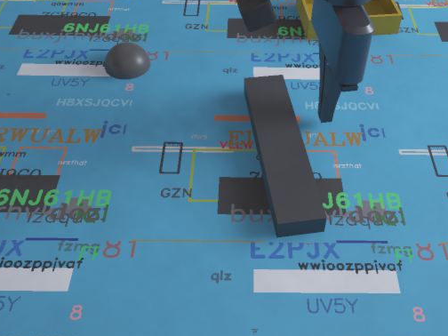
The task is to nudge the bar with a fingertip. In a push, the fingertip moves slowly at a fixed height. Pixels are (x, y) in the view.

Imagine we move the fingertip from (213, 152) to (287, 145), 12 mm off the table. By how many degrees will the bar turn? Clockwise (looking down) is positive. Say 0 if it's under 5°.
0
